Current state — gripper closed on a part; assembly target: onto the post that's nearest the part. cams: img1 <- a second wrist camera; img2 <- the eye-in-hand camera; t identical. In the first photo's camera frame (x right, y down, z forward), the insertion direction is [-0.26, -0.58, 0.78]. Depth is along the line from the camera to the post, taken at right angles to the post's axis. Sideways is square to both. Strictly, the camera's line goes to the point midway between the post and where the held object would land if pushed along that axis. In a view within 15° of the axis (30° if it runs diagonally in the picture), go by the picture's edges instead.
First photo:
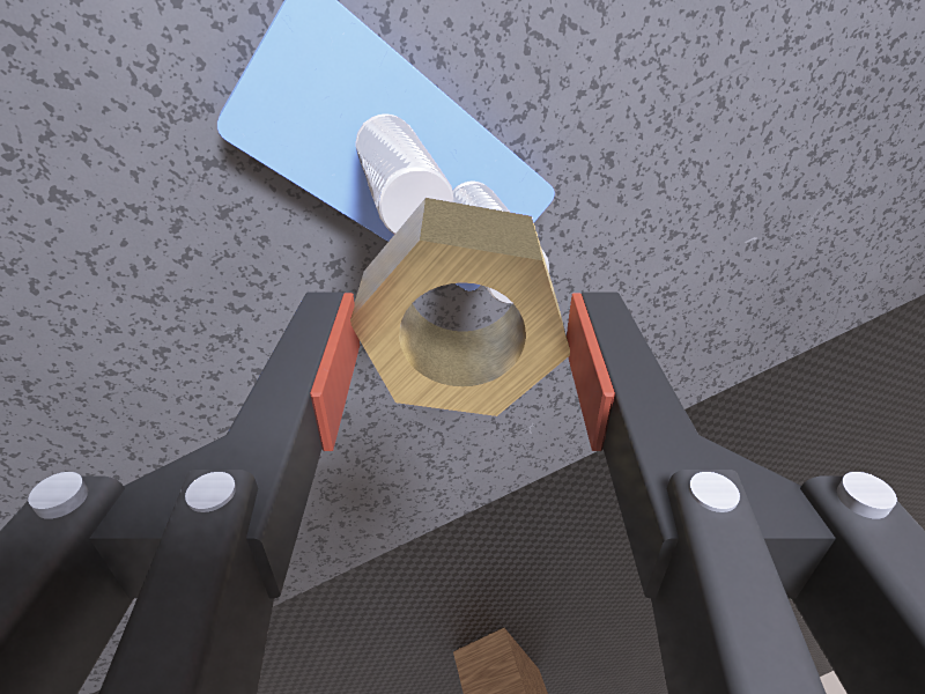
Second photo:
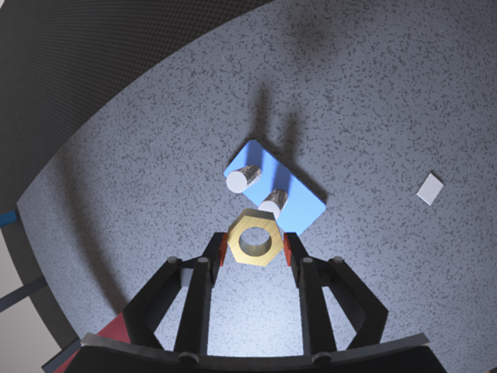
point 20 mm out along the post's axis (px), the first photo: (434, 240)
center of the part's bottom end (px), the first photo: (462, 286)
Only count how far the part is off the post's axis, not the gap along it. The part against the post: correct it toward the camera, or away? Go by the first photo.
away
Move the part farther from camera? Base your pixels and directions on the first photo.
Yes
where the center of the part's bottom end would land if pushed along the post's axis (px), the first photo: (417, 200)
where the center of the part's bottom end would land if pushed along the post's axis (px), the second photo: (268, 213)
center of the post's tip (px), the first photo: (417, 206)
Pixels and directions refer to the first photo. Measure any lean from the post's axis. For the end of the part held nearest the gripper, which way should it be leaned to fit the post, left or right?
right
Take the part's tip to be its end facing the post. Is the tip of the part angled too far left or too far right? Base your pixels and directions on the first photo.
Too far right
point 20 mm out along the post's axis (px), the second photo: (263, 218)
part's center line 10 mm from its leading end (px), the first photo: (462, 314)
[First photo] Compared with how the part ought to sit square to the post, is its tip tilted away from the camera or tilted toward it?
Away from the camera
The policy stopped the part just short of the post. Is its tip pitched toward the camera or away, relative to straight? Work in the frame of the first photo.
Its tip is pitched away from the camera.
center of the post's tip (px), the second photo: (268, 211)
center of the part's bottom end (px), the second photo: (255, 231)
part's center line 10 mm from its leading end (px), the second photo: (255, 237)
